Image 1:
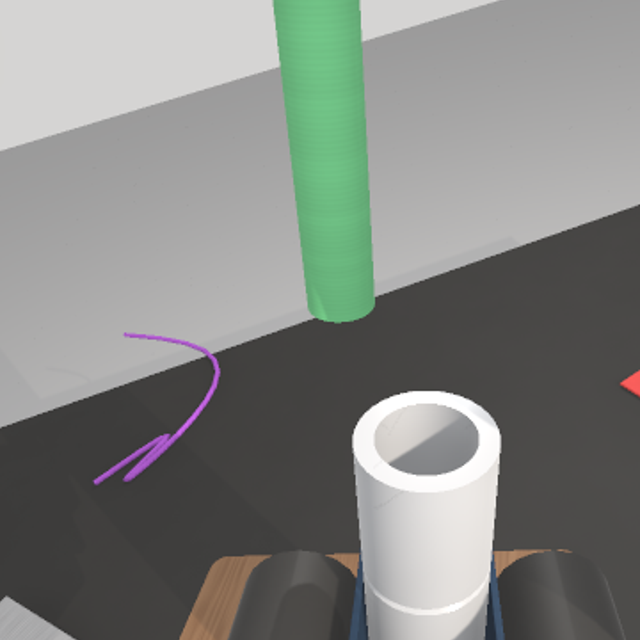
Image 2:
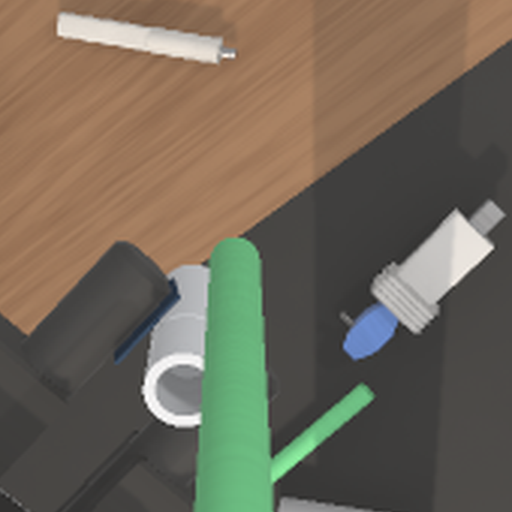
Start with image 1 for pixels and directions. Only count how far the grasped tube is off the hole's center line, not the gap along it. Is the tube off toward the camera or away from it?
away

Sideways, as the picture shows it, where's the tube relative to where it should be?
Too far left
